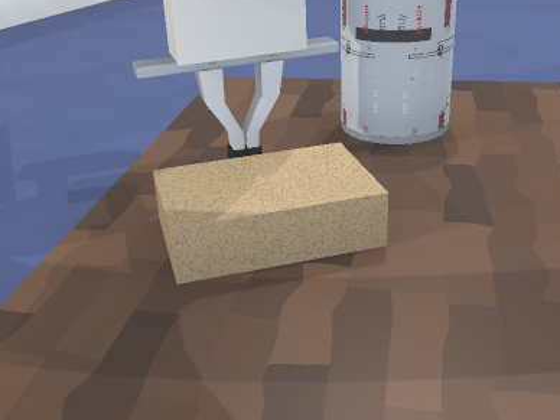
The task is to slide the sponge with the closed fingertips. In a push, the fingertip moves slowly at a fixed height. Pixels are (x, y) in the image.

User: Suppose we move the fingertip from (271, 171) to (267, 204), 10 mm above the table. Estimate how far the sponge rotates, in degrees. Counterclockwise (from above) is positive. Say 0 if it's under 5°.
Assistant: 0

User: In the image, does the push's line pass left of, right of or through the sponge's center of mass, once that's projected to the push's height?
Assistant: Through it

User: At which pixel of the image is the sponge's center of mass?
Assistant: (266, 206)

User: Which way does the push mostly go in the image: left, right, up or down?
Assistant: down
